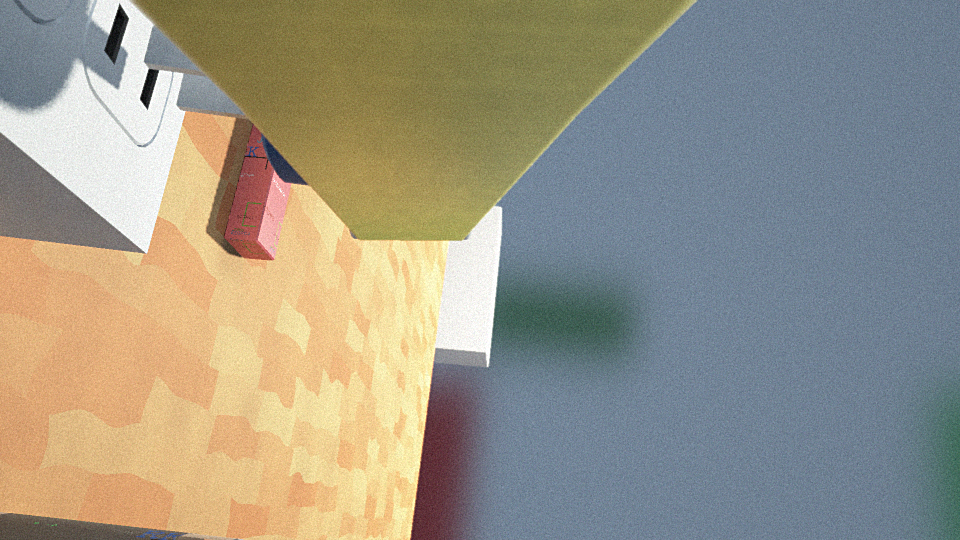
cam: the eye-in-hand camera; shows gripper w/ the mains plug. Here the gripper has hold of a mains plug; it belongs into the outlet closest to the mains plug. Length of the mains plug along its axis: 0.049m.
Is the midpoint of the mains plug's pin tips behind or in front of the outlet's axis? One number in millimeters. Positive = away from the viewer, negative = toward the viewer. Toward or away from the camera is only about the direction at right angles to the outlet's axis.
-3.6
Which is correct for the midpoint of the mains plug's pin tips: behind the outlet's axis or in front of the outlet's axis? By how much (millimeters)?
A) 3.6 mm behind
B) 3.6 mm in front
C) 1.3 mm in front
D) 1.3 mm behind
B
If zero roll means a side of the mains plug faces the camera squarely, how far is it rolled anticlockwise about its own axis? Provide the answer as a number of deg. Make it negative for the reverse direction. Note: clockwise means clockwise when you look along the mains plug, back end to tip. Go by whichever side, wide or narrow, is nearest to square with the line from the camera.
-27
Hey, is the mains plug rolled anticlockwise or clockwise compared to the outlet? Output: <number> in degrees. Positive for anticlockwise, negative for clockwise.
+4
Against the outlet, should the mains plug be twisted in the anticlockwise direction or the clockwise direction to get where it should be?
clockwise
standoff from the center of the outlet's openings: 6.3 mm
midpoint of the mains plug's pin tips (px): x=165, y=69
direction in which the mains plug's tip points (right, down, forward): [-0.99, -0.12, -0.06]
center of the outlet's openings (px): x=134, y=60
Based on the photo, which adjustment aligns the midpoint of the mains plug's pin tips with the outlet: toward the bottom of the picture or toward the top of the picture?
up
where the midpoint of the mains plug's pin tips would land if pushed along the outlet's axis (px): x=123, y=63
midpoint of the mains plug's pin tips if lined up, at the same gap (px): x=175, y=65
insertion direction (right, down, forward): [-0.99, -0.12, -0.06]
